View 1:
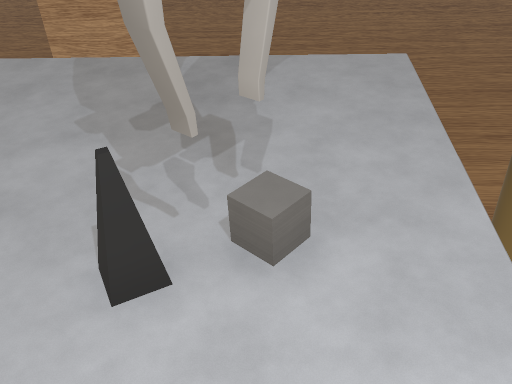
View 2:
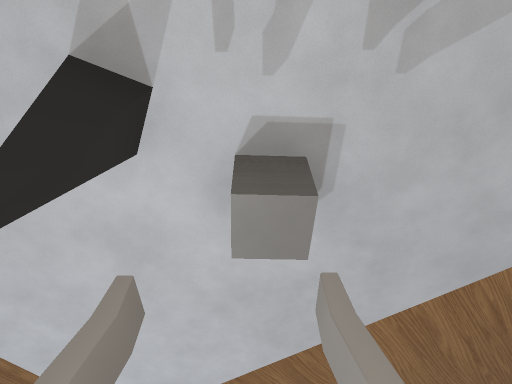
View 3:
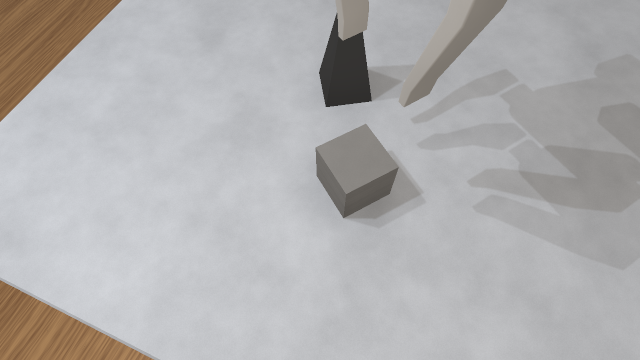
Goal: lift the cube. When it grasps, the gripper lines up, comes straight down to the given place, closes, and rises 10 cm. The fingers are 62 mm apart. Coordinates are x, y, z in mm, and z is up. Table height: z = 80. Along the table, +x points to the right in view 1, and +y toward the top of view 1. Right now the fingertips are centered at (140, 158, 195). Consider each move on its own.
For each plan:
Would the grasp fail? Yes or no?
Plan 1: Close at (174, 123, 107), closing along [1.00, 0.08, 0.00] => Yes
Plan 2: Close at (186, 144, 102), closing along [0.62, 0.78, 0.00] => No
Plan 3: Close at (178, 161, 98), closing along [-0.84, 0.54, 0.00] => No
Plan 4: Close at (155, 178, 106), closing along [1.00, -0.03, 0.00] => Yes
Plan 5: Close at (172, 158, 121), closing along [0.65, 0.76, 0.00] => No
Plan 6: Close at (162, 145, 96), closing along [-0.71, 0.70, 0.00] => No
